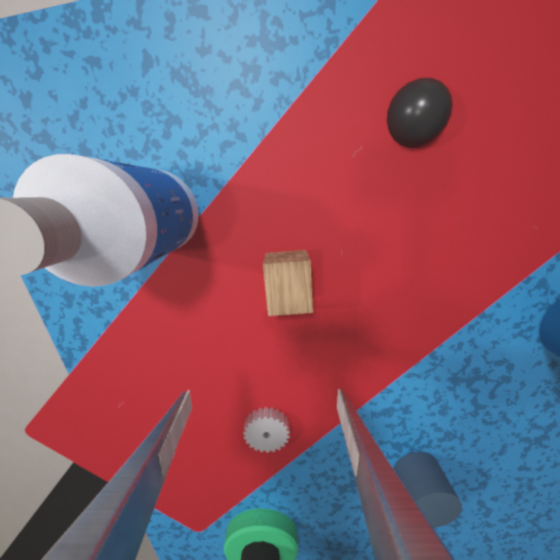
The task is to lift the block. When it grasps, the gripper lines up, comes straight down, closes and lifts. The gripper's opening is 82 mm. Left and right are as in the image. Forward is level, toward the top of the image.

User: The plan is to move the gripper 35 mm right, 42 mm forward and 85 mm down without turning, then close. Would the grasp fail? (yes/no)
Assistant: no

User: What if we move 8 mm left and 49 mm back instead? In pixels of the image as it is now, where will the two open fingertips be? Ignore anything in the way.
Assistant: (186, 464) and (319, 463)

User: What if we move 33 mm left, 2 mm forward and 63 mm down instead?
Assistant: (173, 338) and (278, 337)
